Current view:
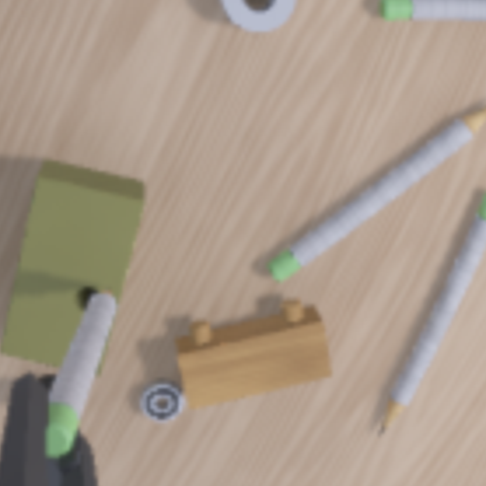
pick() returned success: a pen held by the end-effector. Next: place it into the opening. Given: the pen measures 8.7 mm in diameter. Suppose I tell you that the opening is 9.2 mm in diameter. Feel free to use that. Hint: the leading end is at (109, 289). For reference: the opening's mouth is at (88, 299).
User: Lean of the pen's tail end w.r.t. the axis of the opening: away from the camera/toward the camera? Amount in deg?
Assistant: toward, 3 degrees
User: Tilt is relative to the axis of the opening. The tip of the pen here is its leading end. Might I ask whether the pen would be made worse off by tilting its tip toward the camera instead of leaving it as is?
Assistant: No
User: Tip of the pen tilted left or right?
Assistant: Right
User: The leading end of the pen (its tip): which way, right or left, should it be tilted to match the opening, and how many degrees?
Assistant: Left, 5°
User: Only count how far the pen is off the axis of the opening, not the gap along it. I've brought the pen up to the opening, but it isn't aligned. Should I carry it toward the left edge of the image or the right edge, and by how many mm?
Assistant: The left edge, 7 mm
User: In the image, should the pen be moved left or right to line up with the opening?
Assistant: Left
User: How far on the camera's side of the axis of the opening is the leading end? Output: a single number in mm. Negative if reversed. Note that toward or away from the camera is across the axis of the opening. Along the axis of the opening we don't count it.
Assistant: 6
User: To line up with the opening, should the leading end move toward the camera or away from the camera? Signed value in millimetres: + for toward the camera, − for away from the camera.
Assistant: -6
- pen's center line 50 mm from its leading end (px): (88, 343)
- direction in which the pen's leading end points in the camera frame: [0.18, -0.18, 0.97]
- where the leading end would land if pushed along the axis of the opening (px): (109, 286)
